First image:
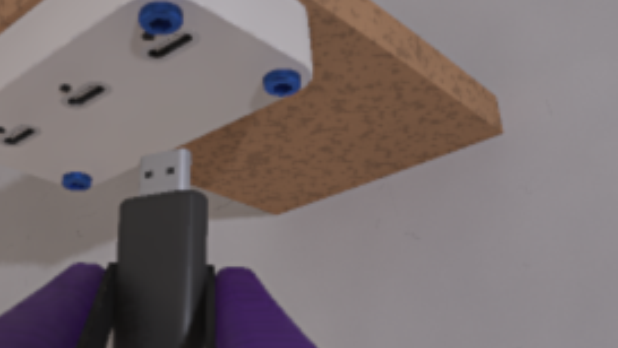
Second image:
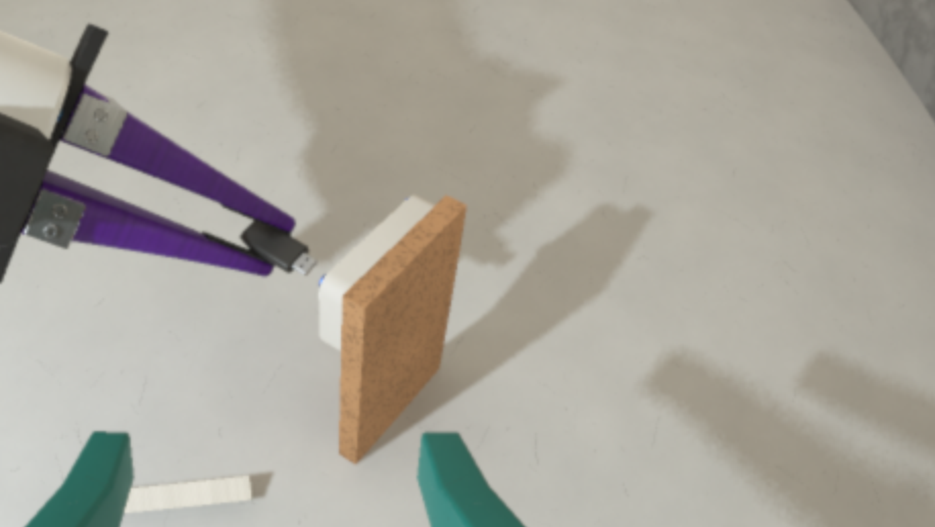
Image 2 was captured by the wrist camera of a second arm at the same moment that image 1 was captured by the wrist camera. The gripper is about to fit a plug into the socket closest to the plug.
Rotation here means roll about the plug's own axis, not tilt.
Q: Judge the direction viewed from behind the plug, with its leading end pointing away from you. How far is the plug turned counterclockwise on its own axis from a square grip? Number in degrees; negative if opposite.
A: 29.1
